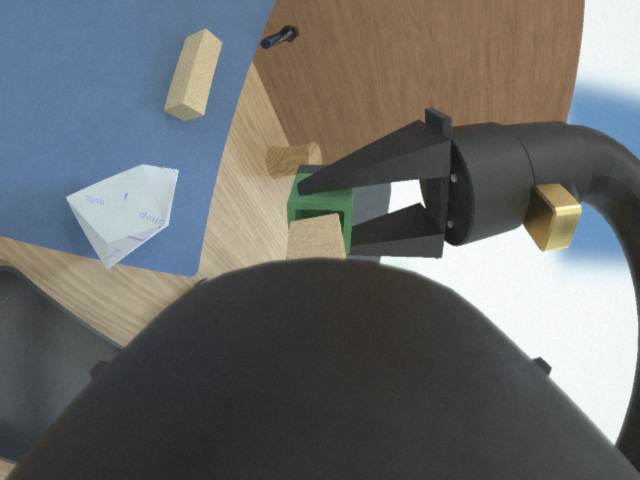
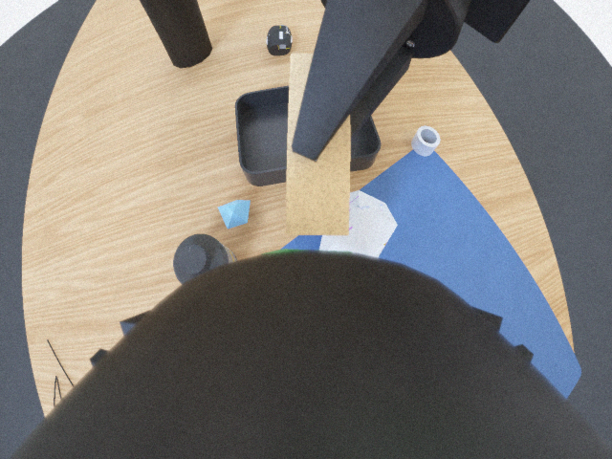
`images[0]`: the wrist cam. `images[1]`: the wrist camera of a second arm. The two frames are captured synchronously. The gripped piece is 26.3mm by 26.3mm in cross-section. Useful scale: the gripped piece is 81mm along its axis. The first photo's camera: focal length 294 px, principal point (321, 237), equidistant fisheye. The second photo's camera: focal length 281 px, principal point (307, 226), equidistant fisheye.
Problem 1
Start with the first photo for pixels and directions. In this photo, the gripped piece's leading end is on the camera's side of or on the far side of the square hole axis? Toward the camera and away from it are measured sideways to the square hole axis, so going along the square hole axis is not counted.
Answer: camera's side
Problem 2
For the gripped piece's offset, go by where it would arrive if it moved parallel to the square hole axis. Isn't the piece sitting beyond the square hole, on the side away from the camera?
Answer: No
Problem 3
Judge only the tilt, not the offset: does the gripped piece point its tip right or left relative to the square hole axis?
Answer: left
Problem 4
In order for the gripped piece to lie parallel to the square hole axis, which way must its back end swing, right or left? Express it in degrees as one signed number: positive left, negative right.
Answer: +5
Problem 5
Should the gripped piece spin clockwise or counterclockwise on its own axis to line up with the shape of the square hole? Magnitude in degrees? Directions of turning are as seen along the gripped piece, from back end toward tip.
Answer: clockwise, 11 deg
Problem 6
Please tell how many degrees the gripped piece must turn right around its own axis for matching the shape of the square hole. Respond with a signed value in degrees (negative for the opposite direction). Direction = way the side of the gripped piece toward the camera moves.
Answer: +11
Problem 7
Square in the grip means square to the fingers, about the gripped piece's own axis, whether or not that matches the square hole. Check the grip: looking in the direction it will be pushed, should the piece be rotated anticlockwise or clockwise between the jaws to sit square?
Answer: It should be rotated clockwise between the jaws.
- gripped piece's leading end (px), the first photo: (318, 237)
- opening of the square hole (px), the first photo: (319, 230)
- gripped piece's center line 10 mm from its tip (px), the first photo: (318, 248)
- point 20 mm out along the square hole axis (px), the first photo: (317, 252)
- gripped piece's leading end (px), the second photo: (316, 232)
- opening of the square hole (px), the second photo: (311, 252)
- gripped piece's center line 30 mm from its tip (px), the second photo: (317, 166)
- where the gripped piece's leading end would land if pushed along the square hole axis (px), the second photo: (315, 253)
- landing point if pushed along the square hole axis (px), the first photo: (319, 227)
